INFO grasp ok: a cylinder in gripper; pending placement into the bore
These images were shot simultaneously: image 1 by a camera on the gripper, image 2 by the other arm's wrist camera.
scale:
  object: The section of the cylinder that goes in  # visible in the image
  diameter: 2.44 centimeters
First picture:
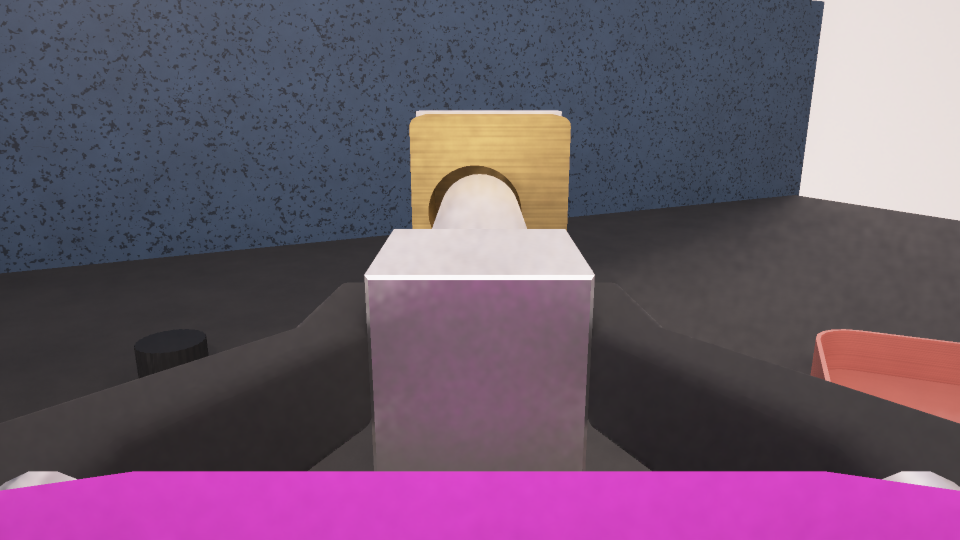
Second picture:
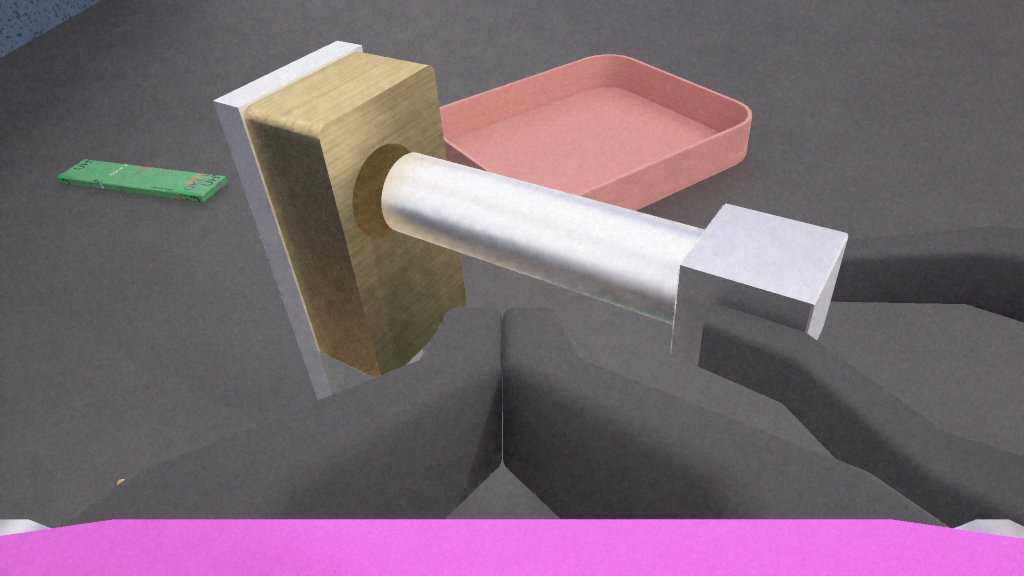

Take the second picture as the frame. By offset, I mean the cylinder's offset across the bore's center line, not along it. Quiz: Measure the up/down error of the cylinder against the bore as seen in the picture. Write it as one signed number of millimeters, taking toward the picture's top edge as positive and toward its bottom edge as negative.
+2 mm
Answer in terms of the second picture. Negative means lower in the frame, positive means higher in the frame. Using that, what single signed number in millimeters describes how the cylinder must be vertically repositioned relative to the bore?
-2 mm
